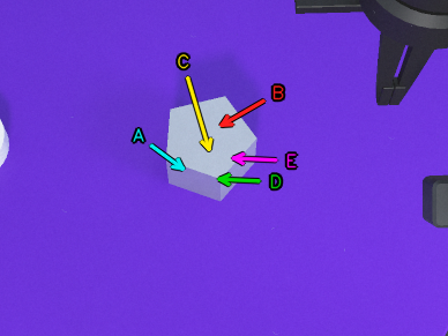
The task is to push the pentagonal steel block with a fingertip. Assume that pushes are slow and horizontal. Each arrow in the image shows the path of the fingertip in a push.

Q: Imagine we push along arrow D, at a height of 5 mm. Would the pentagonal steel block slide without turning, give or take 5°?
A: No
